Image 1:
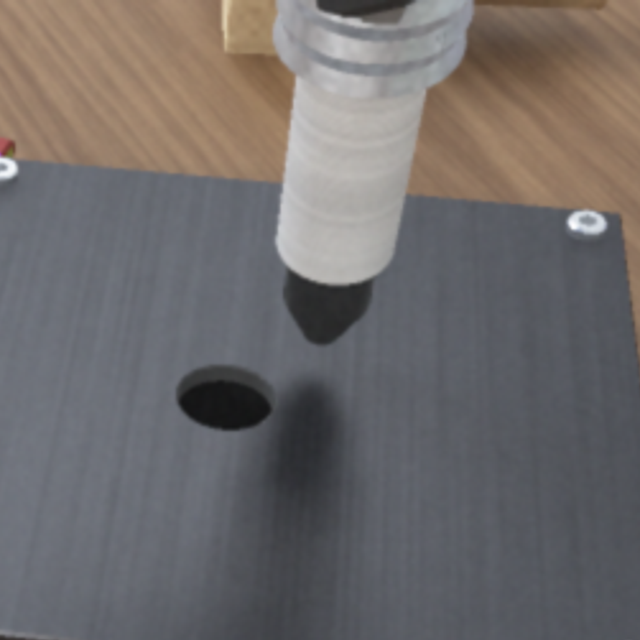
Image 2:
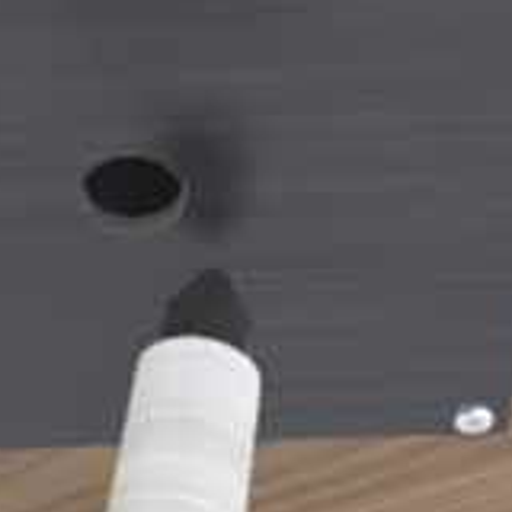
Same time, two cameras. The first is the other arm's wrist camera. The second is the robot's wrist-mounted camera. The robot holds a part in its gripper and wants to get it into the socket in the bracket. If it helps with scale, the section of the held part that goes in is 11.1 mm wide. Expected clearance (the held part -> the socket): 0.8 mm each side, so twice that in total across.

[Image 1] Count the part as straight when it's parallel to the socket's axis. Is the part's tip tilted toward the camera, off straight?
No.
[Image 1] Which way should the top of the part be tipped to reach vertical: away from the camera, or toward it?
away
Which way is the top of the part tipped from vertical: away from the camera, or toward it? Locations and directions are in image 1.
toward
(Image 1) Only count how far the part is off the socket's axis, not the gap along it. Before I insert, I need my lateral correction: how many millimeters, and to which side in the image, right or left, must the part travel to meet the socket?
10.8 mm, left
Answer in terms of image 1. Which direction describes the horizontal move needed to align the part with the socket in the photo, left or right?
Left
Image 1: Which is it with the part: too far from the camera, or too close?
Too far from the camera, 9.5 mm.
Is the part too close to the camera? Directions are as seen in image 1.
No.
